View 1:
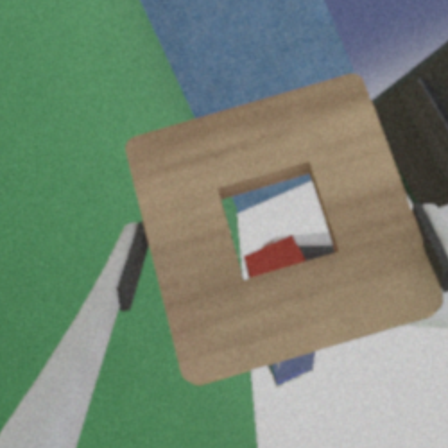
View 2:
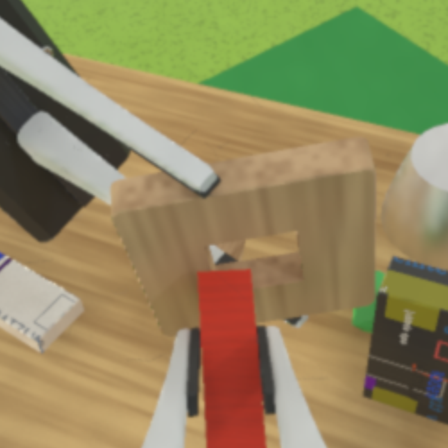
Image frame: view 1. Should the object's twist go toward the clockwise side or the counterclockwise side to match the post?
counterclockwise
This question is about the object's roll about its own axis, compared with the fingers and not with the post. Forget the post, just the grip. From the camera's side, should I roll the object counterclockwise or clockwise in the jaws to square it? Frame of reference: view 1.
clockwise
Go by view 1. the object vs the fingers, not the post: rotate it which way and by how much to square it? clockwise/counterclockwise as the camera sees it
clockwise, 13°
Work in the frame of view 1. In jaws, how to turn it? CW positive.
+13°
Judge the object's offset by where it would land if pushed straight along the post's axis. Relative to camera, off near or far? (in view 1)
Far
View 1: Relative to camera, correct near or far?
Near
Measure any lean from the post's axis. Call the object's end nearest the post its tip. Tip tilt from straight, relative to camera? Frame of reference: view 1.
3° away from the camera.
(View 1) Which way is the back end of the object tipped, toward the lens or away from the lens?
Toward the lens
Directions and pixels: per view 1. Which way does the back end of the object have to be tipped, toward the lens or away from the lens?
Away from the lens
